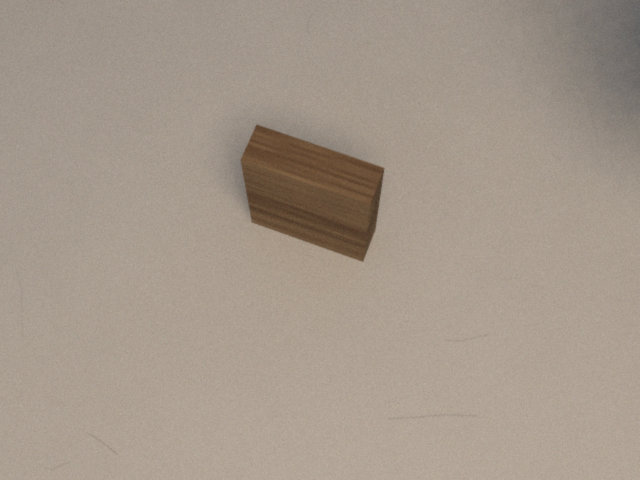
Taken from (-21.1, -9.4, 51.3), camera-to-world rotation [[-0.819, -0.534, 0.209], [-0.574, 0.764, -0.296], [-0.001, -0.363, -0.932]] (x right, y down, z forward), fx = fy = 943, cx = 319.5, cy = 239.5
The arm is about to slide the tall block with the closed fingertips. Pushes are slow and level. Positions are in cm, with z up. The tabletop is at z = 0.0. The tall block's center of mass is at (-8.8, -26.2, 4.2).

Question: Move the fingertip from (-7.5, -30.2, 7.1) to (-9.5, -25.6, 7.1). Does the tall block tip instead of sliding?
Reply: Yes
